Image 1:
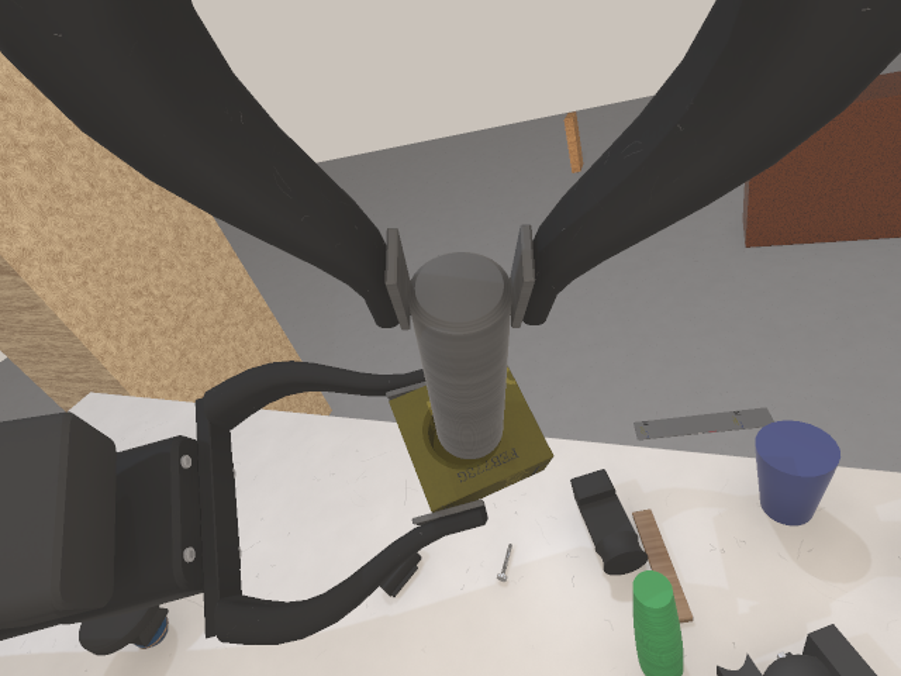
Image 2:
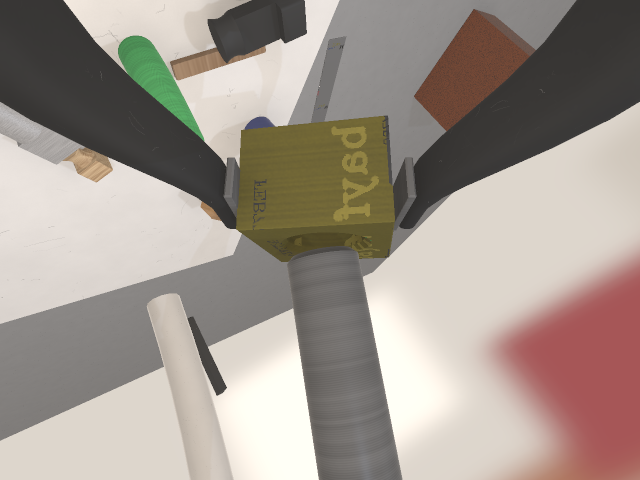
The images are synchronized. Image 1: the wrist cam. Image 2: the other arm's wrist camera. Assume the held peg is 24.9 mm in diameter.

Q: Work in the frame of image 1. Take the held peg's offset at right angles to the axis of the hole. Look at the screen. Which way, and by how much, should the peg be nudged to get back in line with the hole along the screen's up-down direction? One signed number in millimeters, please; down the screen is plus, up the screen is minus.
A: -0.8 mm
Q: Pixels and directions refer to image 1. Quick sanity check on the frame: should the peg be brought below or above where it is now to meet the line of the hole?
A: Above
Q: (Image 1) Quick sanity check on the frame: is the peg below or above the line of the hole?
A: Below
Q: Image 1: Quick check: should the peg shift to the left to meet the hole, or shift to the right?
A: It should shift to the left.
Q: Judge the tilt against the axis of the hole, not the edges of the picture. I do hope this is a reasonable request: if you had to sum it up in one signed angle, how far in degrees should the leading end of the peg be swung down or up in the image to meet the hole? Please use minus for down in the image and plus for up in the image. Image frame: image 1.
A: +9°
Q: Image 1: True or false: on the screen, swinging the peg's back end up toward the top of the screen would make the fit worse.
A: True
